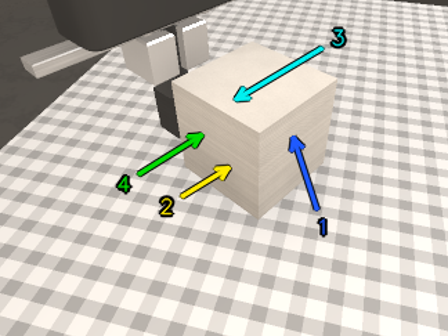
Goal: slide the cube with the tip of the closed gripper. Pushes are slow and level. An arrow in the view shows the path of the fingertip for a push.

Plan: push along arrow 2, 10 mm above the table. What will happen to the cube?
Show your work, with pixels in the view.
The push goes from (182, 196) to (228, 167).
In the view, it goes mostly right.
The center of mass is at (255, 126). Projected to the push's height, it's at (255, 152).
The push's line passes through the center of mass.
Pushing right, through the center of mass, slides it with almost no turn.
Answer: It slides along with almost no turn.
